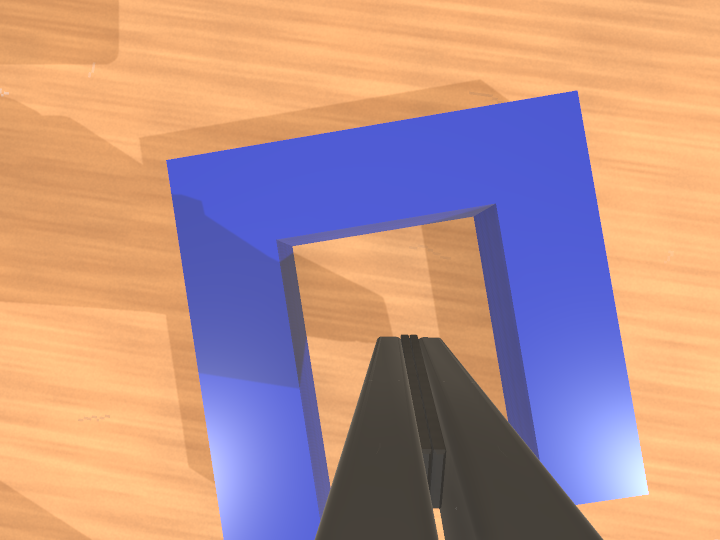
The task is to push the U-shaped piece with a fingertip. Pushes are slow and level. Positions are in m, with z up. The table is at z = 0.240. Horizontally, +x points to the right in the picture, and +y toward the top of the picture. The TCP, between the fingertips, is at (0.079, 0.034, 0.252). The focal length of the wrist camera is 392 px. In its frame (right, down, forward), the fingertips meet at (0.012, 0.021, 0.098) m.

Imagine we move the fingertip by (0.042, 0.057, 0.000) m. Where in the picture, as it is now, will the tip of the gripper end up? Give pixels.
(575, 128)

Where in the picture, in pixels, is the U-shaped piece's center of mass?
(394, 289)

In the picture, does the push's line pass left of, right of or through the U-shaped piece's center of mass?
Right of it

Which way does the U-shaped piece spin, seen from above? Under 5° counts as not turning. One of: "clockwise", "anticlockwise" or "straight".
anticlockwise

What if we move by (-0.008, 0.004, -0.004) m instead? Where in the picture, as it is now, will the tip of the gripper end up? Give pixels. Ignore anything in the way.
(375, 336)

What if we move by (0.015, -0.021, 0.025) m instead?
(501, 497)
